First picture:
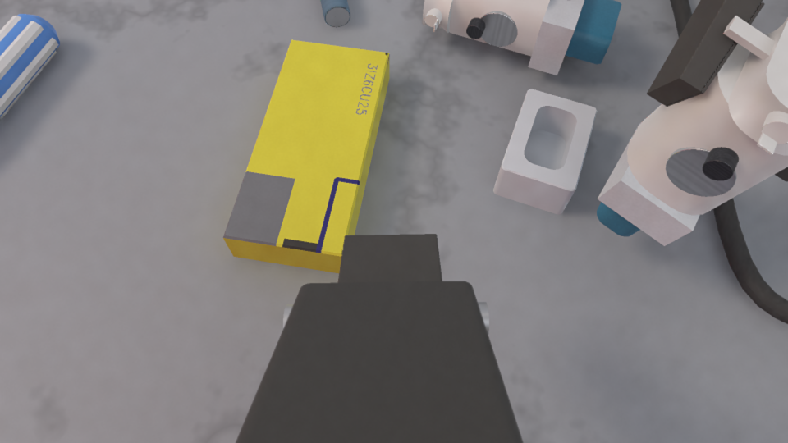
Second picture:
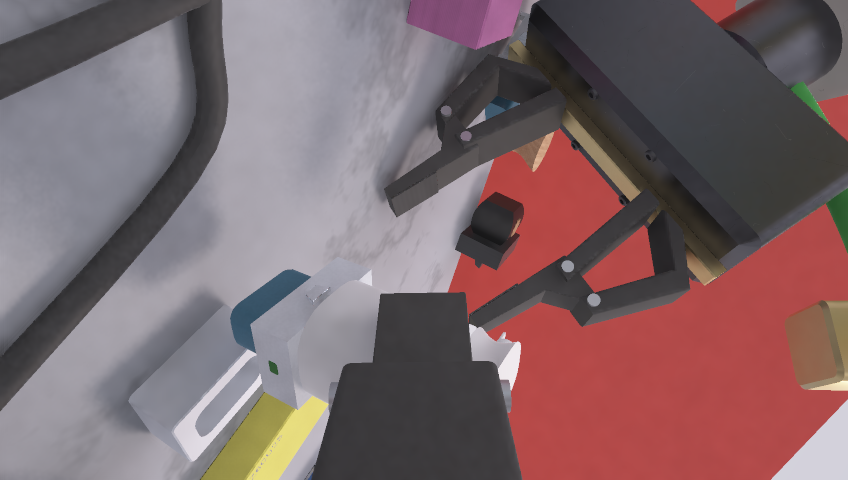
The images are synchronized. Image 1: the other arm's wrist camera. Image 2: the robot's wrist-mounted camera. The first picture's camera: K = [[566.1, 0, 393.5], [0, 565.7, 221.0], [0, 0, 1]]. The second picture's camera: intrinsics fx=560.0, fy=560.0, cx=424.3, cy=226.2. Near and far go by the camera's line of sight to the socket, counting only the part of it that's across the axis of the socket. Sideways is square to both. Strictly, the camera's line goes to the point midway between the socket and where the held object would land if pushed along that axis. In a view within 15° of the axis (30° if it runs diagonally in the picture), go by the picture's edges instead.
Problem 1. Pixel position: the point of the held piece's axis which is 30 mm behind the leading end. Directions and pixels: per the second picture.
(355, 345)

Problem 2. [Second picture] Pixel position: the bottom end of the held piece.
(264, 304)

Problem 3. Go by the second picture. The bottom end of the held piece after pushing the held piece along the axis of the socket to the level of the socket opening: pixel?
(259, 301)

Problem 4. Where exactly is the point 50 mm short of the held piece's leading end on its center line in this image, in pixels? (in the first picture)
(755, 107)

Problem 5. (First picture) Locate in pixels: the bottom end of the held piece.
(624, 201)

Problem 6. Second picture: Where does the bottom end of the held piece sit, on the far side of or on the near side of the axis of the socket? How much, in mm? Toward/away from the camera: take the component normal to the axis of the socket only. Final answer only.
near side, 19 mm

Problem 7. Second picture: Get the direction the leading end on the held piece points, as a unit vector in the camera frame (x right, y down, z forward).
[-0.86, -0.27, 0.43]

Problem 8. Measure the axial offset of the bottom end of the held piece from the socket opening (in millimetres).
2 mm

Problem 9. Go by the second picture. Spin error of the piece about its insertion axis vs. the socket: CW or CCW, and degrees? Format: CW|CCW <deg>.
CW 13

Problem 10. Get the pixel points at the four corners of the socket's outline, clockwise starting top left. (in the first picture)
(540, 102), (579, 114), (562, 173), (520, 160)

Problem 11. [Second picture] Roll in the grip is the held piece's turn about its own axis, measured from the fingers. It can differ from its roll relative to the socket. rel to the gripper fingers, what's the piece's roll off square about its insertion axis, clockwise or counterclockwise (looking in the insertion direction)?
clockwise

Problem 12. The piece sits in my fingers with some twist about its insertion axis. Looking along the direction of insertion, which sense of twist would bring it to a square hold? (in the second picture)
Counterclockwise

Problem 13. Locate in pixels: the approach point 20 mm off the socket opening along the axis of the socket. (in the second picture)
(286, 432)

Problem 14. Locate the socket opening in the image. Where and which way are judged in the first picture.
(550, 136)

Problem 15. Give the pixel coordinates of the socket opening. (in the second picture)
(230, 395)

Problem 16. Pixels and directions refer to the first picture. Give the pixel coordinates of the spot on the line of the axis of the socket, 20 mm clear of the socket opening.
(568, 95)

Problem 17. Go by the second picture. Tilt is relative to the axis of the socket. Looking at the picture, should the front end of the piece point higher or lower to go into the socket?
higher

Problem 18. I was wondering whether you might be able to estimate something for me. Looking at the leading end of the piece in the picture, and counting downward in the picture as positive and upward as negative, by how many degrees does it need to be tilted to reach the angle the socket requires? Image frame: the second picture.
-4°

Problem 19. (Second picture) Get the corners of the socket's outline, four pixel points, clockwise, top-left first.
(257, 350), (263, 372), (202, 441), (192, 422)

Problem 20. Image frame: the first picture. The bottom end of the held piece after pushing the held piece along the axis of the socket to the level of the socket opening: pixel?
(621, 204)

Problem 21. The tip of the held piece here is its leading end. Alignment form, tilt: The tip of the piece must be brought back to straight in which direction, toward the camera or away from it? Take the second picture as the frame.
The tip must be brought back 12° toward the camera.

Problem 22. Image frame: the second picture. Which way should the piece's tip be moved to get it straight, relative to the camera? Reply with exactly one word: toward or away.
toward
